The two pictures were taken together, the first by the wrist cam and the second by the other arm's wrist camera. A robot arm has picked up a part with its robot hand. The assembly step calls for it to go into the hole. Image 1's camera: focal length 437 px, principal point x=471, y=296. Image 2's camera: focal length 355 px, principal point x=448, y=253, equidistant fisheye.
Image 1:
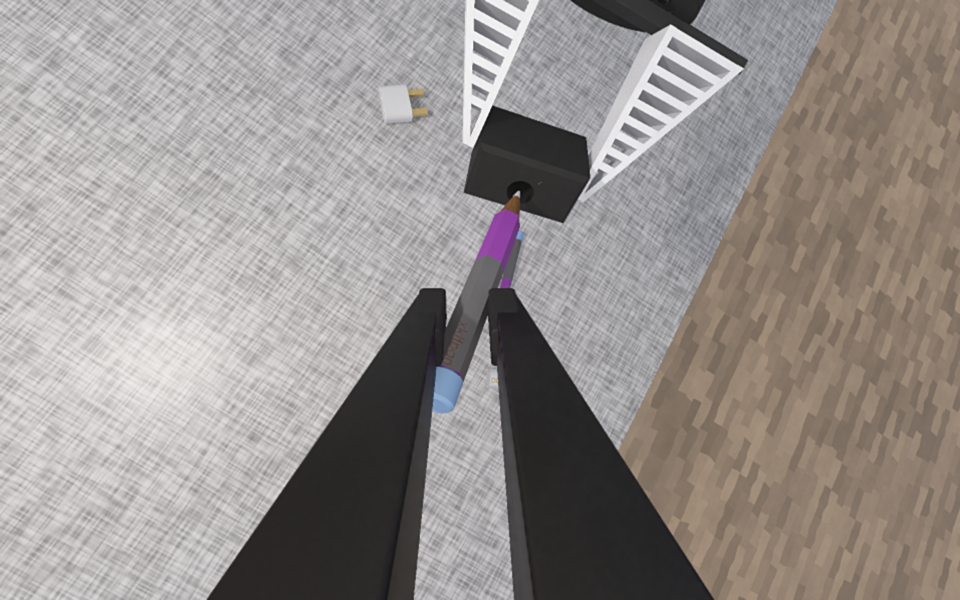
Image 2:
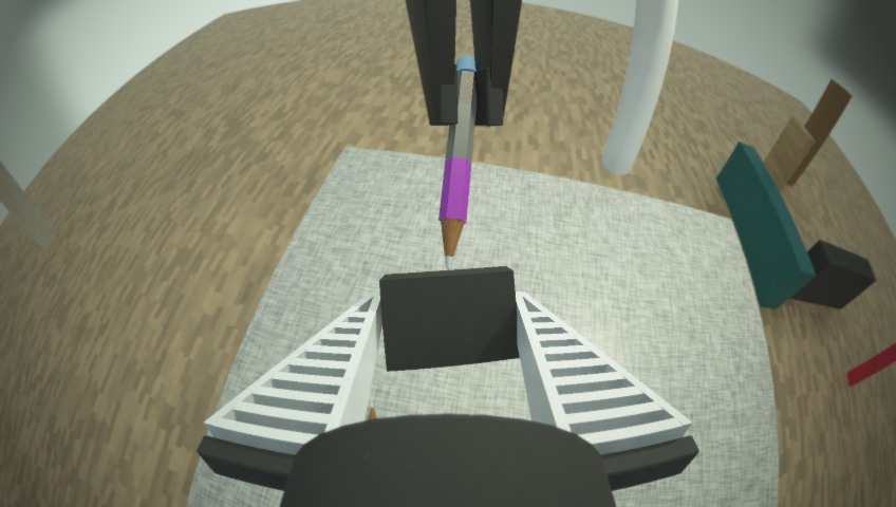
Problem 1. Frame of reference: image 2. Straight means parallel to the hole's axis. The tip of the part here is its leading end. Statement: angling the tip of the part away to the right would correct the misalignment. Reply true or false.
true
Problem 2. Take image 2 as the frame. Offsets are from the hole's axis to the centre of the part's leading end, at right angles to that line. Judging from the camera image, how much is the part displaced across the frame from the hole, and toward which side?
0.9 mm toward the right
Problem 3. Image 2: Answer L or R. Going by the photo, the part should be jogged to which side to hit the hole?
L
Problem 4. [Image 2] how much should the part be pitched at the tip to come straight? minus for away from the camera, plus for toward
-5°
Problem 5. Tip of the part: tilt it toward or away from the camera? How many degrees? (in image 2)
Away, 5°
